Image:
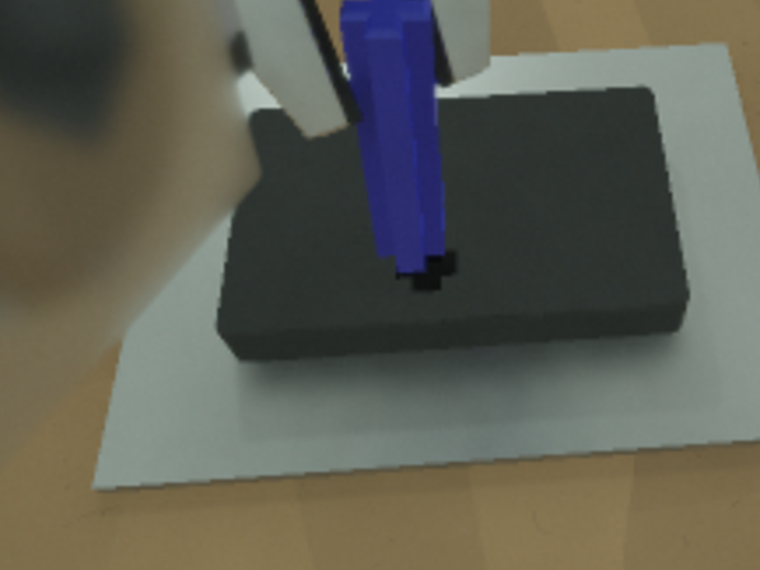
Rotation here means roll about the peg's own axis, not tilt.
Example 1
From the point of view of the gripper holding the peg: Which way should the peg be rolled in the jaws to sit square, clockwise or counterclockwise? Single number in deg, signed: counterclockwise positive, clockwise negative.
23.9
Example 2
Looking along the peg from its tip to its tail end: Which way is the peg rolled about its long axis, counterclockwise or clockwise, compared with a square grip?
Counterclockwise
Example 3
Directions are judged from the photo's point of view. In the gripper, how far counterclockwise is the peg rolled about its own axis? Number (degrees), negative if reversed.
-23.9
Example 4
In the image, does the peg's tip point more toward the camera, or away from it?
Away
